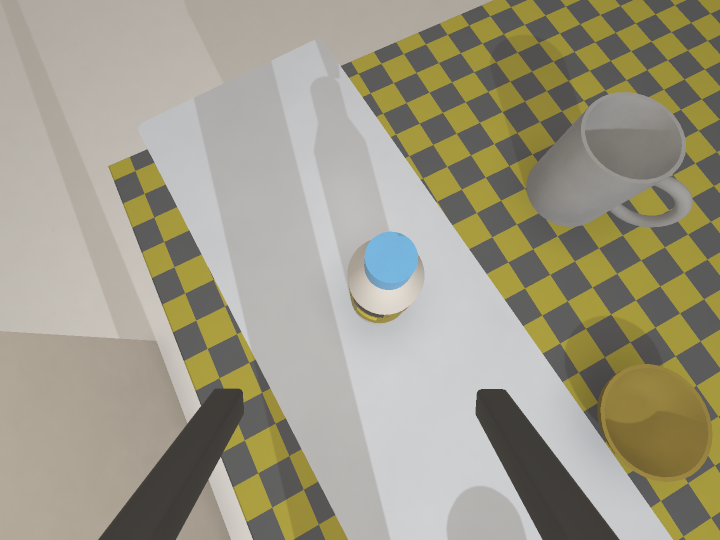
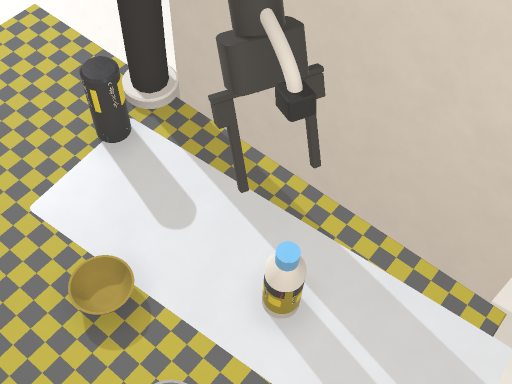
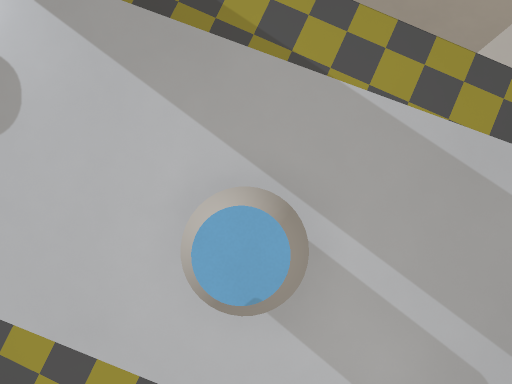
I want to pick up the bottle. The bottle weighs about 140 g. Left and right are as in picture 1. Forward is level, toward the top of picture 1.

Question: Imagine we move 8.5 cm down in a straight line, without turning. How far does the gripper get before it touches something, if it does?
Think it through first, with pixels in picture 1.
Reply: Path of the gripper's tip: (359, 399) to (359, 380)
Height above the table: 18.1 cm to 9.6 cm
Nothing is in the way.
Answer: All the way
